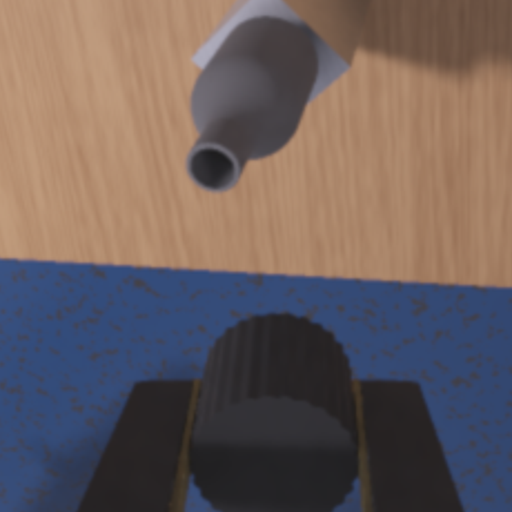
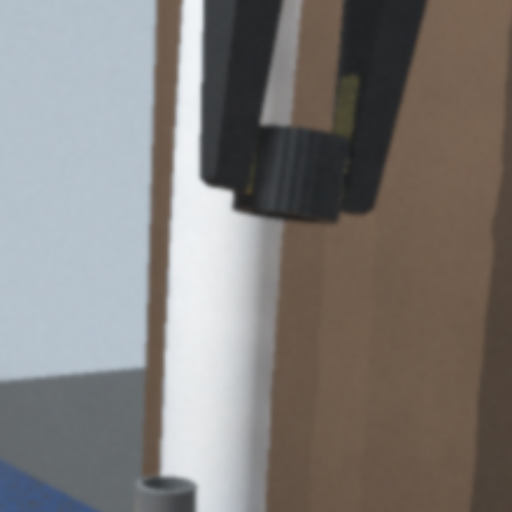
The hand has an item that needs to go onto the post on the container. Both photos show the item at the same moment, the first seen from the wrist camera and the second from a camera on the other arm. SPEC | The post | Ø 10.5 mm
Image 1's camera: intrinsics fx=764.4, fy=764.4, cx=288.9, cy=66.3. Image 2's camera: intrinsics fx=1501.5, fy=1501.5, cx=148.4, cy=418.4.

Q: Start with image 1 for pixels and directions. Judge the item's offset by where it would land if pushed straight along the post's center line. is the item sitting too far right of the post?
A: yes

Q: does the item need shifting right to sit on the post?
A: no

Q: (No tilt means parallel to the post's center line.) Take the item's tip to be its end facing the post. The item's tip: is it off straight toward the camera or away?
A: Away, by 9°.

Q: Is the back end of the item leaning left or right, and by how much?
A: Right, 8°

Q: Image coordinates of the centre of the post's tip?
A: (212, 168)

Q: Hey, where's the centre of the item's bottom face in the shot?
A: (277, 374)

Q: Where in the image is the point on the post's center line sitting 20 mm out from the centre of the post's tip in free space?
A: (177, 234)

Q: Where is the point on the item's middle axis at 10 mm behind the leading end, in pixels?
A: (275, 436)

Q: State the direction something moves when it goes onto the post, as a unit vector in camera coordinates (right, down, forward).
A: [0.19, -0.40, 0.90]

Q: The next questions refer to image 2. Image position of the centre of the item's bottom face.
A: (284, 216)

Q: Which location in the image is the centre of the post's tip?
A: (166, 483)

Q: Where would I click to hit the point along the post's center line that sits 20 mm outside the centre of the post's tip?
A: (170, 368)

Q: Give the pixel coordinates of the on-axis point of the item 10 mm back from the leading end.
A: (292, 157)

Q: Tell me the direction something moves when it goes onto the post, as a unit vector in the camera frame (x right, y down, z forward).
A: [-0.03, 0.97, 0.23]

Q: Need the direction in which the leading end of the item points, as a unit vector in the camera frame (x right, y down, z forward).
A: [-0.13, 0.99, 0.06]

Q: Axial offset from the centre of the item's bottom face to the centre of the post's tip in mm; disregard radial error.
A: 44.8 mm

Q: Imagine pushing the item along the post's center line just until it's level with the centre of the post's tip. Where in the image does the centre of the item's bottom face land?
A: (271, 470)

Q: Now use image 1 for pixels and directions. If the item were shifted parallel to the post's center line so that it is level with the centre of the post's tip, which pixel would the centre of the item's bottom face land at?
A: (328, 182)

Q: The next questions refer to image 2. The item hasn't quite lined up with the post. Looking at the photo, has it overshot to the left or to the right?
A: It has overshot to the right.

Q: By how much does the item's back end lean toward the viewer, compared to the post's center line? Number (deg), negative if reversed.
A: -10
